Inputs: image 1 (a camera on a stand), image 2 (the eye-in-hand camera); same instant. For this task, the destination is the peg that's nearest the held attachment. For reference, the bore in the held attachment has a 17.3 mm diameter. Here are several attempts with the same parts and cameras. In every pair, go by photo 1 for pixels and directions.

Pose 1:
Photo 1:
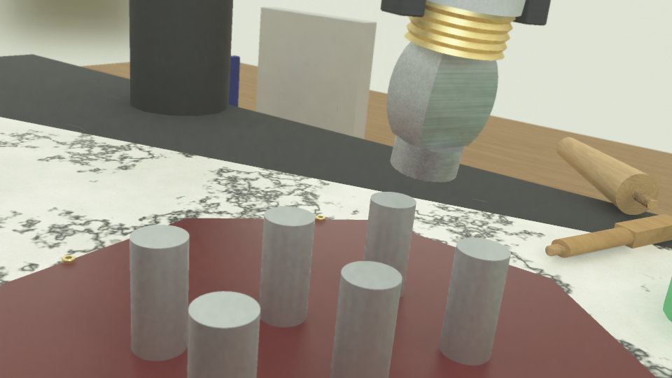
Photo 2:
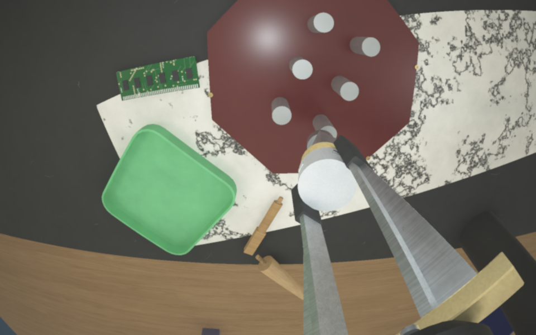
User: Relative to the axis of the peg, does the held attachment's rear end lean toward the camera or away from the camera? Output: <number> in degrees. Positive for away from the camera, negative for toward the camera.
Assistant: -4.7

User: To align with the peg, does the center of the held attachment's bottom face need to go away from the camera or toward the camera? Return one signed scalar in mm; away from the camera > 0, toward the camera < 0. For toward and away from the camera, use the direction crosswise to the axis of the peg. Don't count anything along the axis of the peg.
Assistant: 1

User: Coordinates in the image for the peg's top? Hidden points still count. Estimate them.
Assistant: (393, 199)

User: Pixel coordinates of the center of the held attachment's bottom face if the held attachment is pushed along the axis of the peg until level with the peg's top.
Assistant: (417, 204)

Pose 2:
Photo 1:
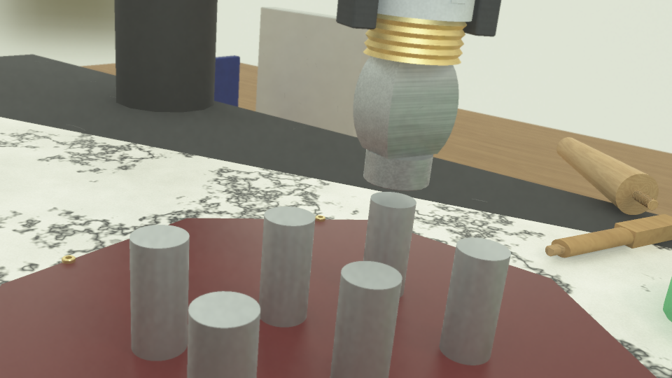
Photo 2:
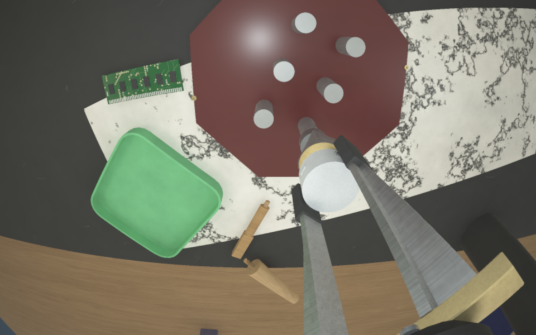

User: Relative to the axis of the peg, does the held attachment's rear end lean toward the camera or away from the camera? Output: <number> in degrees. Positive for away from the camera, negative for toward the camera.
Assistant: 0.0

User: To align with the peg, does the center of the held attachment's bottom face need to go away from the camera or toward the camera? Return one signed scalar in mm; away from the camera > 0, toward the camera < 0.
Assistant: 0

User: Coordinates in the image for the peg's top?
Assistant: (393, 199)

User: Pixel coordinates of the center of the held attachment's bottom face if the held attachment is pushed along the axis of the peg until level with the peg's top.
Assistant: (393, 199)

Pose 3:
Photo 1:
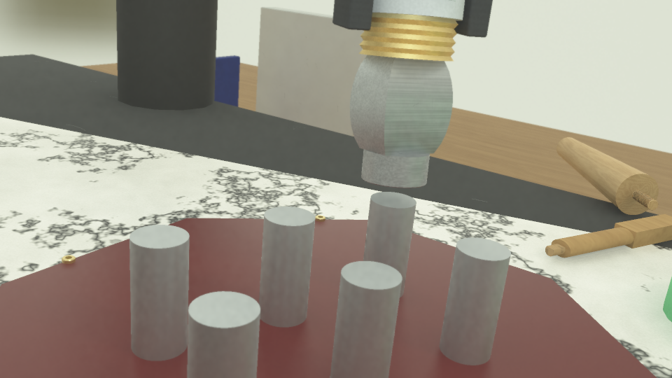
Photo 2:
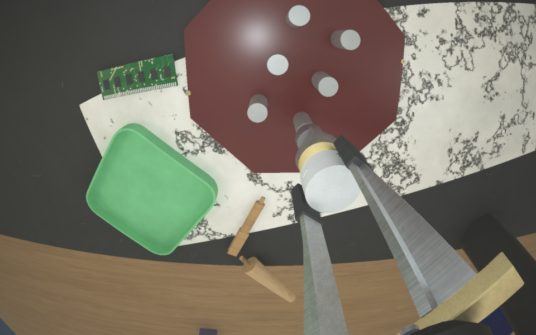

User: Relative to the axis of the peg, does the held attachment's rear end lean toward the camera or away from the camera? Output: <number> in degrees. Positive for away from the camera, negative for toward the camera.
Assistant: 5.9

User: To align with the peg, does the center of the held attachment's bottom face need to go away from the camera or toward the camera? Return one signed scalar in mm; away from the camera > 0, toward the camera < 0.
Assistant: -2

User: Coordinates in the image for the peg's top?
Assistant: (393, 199)

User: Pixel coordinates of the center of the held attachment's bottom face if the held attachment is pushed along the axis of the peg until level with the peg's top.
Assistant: (391, 197)

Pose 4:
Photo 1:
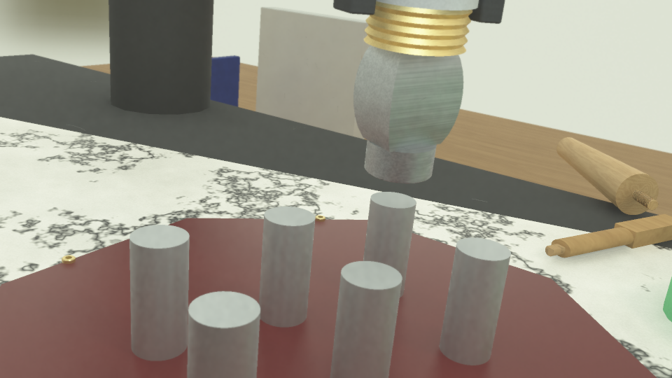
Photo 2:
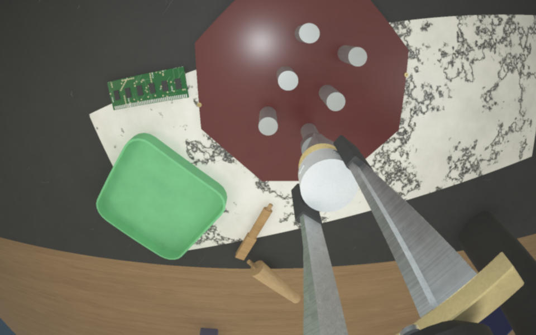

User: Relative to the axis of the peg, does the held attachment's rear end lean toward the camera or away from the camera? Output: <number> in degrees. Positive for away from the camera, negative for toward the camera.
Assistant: -4.6

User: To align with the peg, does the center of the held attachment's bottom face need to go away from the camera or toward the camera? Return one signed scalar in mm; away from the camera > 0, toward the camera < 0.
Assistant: 5

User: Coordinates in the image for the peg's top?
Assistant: (393, 199)

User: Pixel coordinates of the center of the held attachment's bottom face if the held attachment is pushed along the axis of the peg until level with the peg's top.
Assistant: (393, 204)
